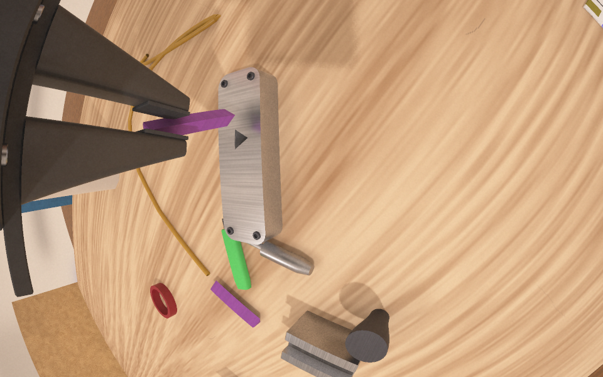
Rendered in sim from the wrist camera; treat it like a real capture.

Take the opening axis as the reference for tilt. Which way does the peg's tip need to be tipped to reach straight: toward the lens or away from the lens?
Away from the lens, by 7°.
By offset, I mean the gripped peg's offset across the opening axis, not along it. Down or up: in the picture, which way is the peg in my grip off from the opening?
up
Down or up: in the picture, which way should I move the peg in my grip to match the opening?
down
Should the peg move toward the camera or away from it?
away
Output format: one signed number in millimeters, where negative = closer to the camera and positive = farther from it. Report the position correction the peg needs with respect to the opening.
1.3
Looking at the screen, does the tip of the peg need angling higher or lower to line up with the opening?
Lower
